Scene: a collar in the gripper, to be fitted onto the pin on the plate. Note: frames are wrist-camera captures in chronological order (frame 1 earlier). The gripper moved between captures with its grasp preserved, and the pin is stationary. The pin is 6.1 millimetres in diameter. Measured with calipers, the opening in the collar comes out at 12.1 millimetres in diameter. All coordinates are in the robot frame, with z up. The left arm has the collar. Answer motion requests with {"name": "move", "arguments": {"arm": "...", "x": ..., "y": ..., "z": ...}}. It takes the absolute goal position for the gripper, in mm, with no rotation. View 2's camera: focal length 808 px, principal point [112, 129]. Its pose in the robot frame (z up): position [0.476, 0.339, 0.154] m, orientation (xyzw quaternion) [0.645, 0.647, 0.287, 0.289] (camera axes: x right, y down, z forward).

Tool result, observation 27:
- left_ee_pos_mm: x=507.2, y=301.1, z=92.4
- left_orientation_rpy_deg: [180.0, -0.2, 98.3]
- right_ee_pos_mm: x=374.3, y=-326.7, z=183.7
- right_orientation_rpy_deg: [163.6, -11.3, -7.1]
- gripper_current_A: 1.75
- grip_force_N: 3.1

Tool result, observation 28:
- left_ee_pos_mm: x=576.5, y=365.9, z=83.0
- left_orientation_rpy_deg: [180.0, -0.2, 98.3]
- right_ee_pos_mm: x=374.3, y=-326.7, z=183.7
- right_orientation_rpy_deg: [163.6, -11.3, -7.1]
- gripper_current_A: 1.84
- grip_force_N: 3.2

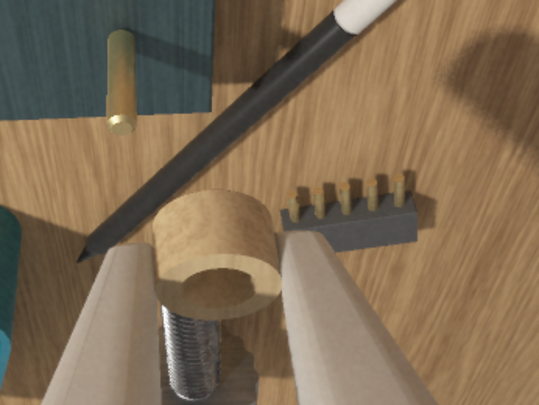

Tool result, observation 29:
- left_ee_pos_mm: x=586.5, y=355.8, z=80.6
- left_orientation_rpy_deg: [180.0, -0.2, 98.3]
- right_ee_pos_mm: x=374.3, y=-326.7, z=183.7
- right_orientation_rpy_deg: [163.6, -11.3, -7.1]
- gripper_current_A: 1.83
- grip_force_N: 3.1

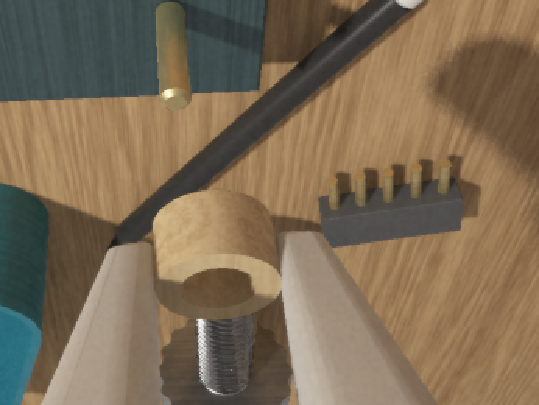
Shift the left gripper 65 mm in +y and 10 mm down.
{"name": "move", "arguments": {"arm": "left", "x": 586.5, "y": 420.8, "z": 70.6}}

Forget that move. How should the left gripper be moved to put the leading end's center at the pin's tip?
{"name": "move", "arguments": {"arm": "left", "x": 585.7, "y": 351.1, "z": 53.3}}

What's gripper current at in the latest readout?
1.83 A

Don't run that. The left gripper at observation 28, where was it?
x=576.5, y=365.9, z=83.0

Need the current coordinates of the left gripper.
x=586.5, y=355.8, z=80.6
